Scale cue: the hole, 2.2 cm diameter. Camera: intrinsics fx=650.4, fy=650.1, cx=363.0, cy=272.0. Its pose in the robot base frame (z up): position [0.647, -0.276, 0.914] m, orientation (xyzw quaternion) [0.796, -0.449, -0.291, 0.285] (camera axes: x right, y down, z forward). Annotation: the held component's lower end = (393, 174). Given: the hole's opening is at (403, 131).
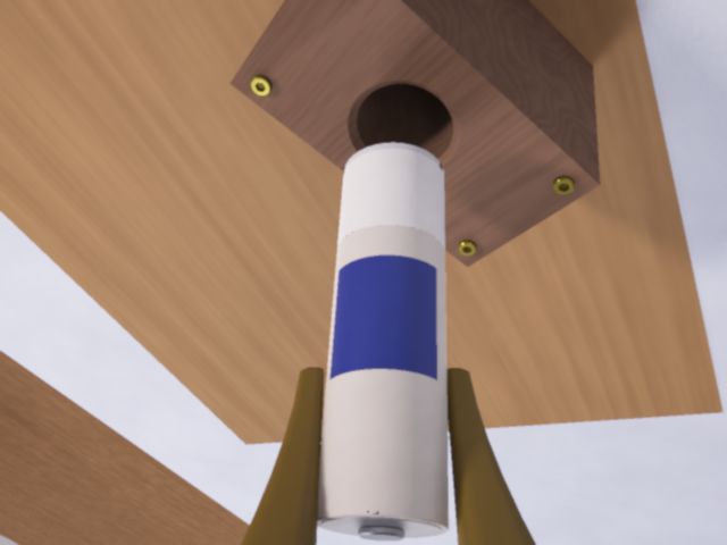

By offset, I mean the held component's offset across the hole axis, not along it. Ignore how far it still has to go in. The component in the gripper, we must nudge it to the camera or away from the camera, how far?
To the camera, 1.0 mm.
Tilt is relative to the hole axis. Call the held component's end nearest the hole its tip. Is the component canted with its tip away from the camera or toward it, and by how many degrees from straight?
Tip toward the camera, 11.4°
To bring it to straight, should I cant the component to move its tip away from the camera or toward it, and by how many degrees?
Tip away from the camera, 11.4°
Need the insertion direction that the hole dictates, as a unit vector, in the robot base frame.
[0.00, 0.00, -1.00]
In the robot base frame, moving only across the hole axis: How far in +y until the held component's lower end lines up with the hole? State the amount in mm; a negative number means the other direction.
+0.9
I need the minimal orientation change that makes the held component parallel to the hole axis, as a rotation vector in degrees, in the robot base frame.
[-14, 8, 0]
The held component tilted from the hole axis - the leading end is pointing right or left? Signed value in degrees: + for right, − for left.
-11.0
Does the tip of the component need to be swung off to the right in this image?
Yes.
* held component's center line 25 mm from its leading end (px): (390, 278)
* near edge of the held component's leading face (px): (405, 142)
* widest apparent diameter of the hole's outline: 98 px
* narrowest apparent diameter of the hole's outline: 82 px
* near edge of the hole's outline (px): (415, 90)
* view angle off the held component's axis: 51.5°
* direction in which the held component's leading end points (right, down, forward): [0.05, -0.87, 0.50]
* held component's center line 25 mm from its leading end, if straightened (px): (370, 258)
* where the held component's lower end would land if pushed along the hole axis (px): (404, 136)
